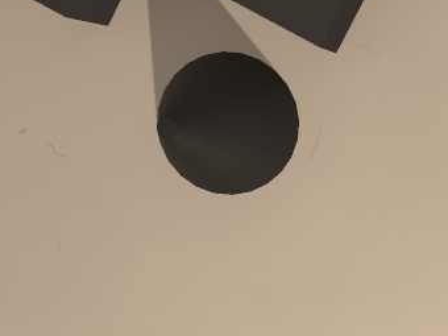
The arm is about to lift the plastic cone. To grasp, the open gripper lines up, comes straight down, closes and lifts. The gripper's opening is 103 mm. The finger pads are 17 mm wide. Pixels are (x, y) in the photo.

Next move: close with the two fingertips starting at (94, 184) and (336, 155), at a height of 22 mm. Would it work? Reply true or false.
false
